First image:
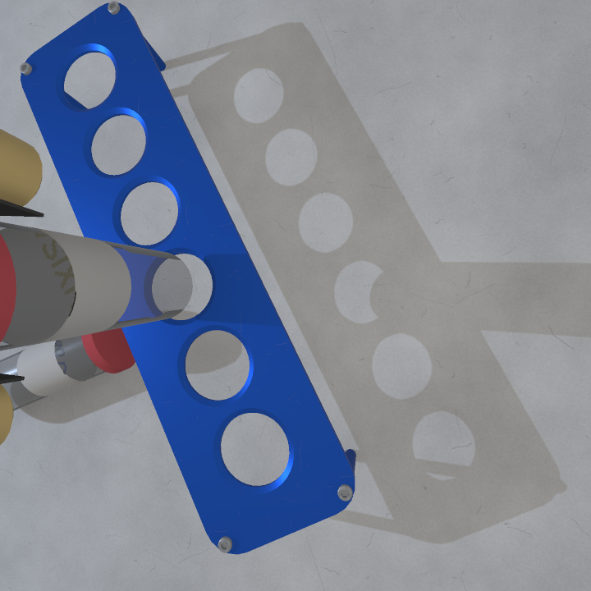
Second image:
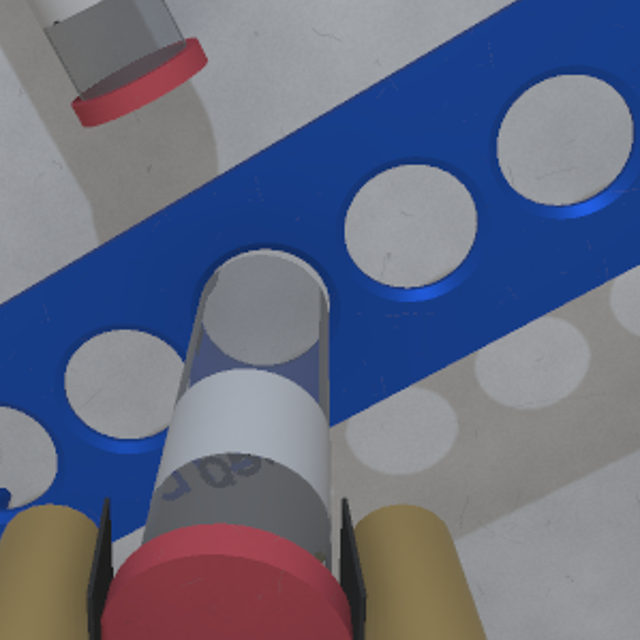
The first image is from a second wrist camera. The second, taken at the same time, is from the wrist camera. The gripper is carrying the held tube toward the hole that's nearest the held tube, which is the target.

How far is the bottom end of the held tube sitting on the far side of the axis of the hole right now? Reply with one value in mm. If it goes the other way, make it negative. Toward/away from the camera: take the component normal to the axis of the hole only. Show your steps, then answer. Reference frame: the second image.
The second image: tip at (263, 310), hole at (265, 312)
The first image: tip at (161, 285), hole at (179, 286)
Let g be the gap along the axis, d the offset away from the second image's camera, and s the offset to the right in the second image
s ≈ -0.4 mm
In the second image it looks -0.4 mm out along the axis: 0.42 g + 0.91 d = -0.4
In the first image it looks 6.2 mm out along the axis: 0.48 g - 0.86 d + 0.18 s = 6.2
Solving: g = 6.7 mm, d = -3.5 mm
Answer: -3.5

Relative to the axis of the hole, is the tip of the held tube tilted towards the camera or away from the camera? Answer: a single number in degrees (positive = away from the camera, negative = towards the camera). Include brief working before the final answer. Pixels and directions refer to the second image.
Tip at (263, 310)
50 mm back along its center line: (245, 472)
If it were straight, that would be at (276, 453)
The difference has a component of 17.8 px away from the camera
At about 5.86 px/mm, that's 17.8 / 5.86 = 3.0 mm
Its back end leans asin(3.0 / 50) = 3° that way, so its tip points towards the camera
Answer: -3

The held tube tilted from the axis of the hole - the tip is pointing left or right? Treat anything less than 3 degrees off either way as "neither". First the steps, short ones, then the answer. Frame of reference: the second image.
Tip at (263, 310)
50 mm back along its center line: (245, 472)
If it were straight, that would be at (276, 453)
The difference has a component of 33.5 px left
At about 6.73 px/mm, that's 33.5 / 6.73 = 5.0 mm
Its back end leans asin(5.0 / 50) = 6° that way, so its tip points right
Answer: Right

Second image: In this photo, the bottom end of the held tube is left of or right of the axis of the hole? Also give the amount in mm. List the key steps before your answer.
Tip at (263, 310), hole at (265, 312)
Gap along the axis ≈ 6.6 mm
Pushed straight in, it lands at (262, 297)
Its miss has a component of 1.8 px left
Scale that way ≈ 4.92 px/mm
Offset = 1.8 / 4.92 = 0.4 mm
Answer: Left, 0.4 mm

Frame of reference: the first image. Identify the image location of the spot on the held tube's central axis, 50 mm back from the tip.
(63, 286)

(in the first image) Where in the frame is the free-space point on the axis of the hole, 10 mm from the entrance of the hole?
(165, 283)

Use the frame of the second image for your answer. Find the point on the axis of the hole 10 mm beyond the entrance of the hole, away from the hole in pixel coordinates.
(267, 334)

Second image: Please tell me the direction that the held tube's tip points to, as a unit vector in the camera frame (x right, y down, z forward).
[0.10, -0.36, 0.93]

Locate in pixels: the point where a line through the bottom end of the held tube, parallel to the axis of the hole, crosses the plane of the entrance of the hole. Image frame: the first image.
(170, 287)
